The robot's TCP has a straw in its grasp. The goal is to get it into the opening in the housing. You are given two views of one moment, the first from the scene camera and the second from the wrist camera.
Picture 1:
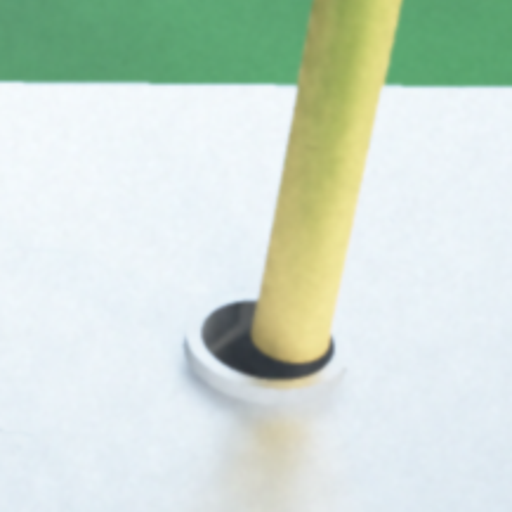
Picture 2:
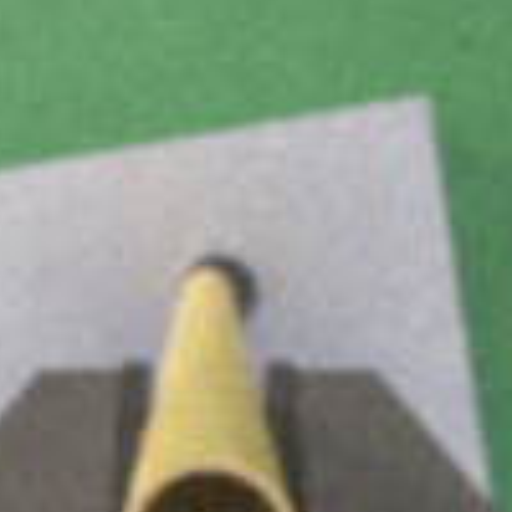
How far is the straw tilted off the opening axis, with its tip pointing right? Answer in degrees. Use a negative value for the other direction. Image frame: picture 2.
0
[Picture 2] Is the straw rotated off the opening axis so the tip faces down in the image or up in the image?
Down
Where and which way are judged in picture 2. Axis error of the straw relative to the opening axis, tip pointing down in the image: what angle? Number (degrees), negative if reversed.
2
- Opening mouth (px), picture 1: [267, 339]
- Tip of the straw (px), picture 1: [289, 337]
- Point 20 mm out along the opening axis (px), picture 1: [301, 150]
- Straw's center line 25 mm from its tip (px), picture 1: [336, 102]
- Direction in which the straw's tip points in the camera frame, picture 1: [-0.04, 0.77, 0.63]
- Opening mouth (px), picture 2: [218, 293]
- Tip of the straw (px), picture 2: [205, 292]
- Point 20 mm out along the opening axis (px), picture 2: [220, 308]
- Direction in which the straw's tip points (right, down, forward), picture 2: [0.00, -0.08, 1.00]
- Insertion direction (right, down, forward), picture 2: [-0.01, -0.11, 0.99]
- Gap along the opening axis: 0.6 mm
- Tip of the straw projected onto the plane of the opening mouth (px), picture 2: [205, 292]
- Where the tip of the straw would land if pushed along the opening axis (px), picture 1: [288, 343]
